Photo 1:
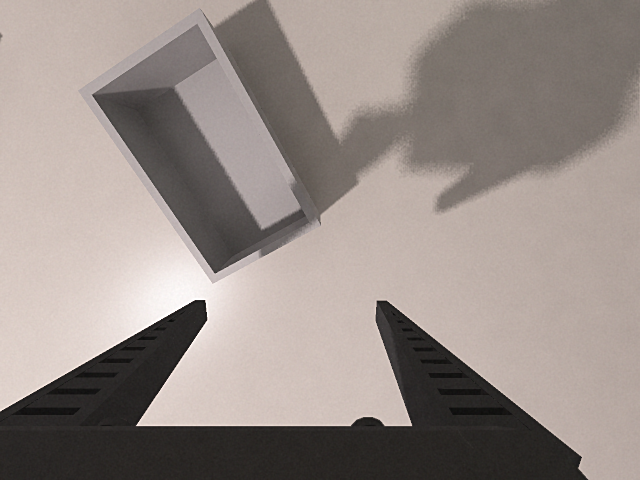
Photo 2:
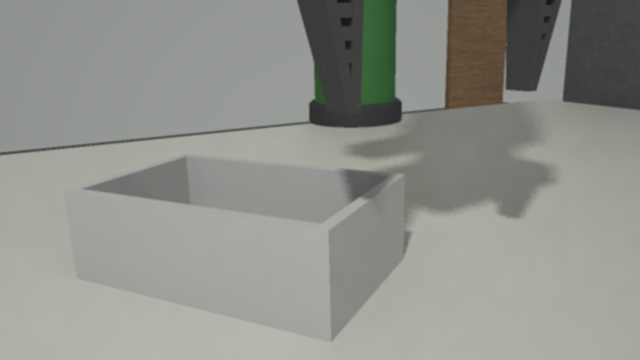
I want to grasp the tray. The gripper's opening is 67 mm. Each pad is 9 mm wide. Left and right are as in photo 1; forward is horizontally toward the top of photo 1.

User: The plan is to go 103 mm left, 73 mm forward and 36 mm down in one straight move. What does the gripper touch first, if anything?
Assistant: Nothing
